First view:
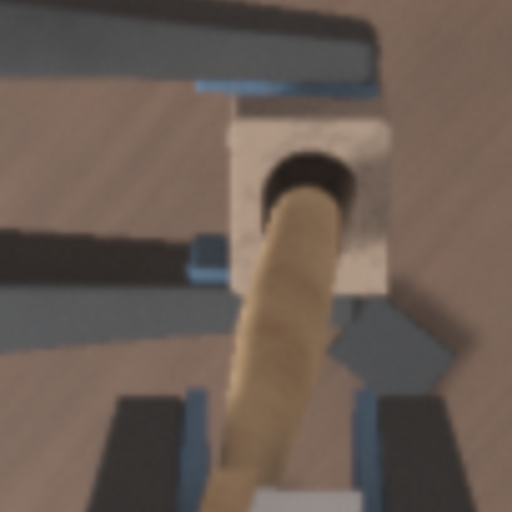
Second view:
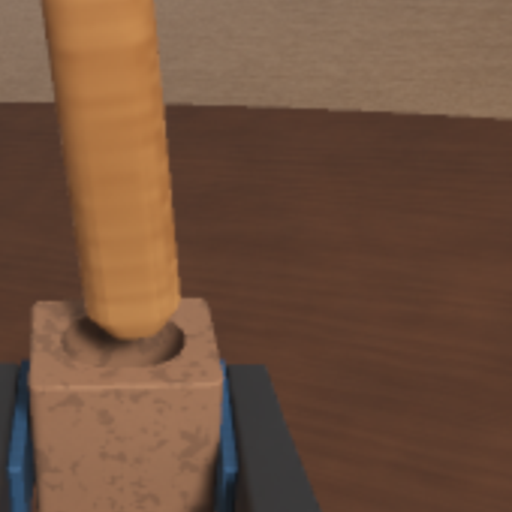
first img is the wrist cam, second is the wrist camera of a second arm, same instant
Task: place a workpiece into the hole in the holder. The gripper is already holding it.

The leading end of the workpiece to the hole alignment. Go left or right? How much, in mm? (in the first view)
Right, 0.4 mm

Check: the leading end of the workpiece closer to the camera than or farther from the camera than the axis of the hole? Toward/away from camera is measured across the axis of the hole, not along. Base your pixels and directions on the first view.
Farther

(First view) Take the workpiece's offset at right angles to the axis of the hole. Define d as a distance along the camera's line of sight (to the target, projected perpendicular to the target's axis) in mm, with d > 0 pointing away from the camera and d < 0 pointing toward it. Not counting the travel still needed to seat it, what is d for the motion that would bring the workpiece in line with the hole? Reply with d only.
-1.7

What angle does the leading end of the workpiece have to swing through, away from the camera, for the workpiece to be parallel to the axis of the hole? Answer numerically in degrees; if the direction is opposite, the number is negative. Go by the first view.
-6

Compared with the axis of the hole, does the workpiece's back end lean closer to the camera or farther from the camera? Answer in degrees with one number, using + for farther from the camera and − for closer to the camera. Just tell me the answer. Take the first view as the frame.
-6

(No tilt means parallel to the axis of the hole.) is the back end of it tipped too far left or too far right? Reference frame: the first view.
left

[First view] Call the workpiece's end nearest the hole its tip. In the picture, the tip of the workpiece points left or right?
right

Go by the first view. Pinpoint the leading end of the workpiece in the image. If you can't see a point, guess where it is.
(308, 227)

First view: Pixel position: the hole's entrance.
(310, 209)

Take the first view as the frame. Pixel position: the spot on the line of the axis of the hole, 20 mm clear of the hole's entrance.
(312, 262)

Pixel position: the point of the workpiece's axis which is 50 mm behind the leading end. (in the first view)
(281, 337)

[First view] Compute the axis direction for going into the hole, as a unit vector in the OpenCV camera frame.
[-0.02, -0.43, 0.90]

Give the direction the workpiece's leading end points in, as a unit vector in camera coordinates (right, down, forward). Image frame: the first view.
[0.05, -0.33, 0.94]

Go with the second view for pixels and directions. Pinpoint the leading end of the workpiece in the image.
(135, 325)

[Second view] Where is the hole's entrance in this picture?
(123, 339)

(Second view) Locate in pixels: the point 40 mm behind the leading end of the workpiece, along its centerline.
(104, 64)

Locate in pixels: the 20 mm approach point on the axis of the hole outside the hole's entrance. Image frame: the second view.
(123, 213)

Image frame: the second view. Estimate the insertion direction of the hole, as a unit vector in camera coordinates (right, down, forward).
[-0.02, 0.83, 0.56]

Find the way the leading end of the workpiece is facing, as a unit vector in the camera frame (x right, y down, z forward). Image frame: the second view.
[0.08, 0.78, 0.63]

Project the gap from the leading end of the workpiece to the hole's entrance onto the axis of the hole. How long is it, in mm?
2.4 mm

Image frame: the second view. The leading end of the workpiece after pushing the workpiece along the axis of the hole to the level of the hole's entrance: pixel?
(135, 340)

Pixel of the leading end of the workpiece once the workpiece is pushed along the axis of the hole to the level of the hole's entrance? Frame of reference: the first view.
(308, 221)
